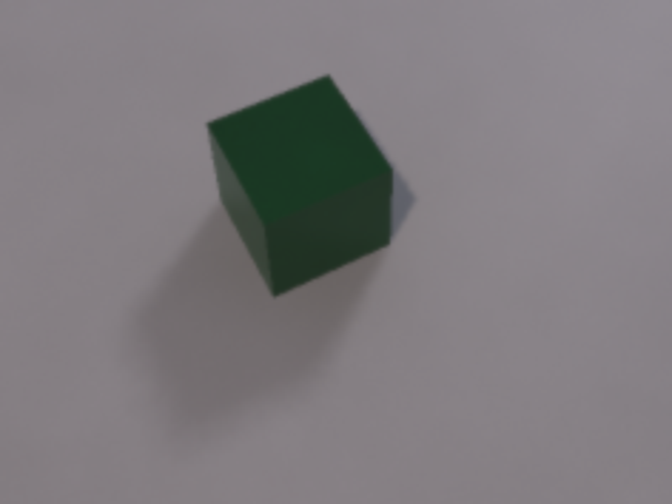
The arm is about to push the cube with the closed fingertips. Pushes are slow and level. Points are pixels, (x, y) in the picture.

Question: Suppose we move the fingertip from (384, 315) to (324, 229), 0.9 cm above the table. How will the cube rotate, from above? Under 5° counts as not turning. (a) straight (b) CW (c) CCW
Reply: a
